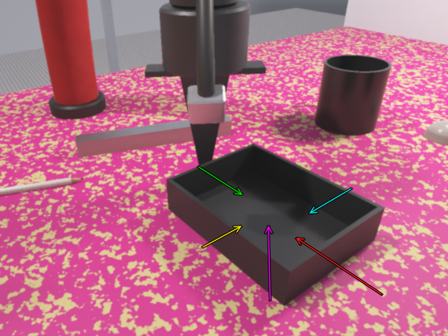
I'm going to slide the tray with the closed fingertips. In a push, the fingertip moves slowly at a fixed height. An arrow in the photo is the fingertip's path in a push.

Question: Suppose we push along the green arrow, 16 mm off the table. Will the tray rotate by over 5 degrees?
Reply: No.
